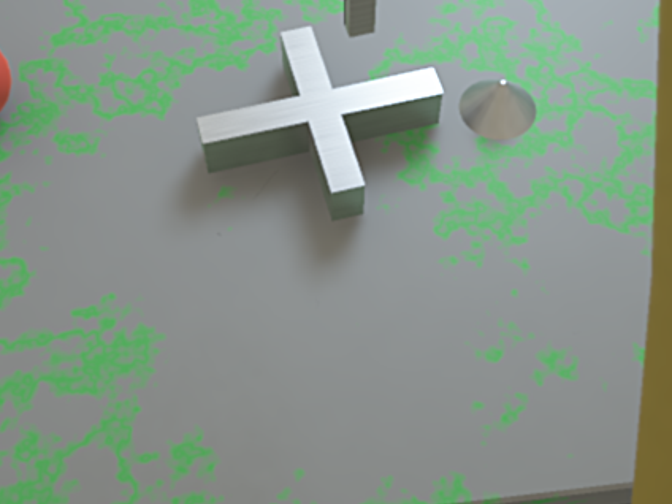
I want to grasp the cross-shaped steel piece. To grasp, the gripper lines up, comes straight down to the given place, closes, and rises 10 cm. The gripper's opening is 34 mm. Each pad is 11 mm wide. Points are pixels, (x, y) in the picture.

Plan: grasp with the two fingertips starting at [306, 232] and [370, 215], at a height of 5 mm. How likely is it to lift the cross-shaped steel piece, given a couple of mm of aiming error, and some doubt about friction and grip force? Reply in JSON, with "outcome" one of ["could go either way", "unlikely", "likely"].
{"outcome": "could go either way"}
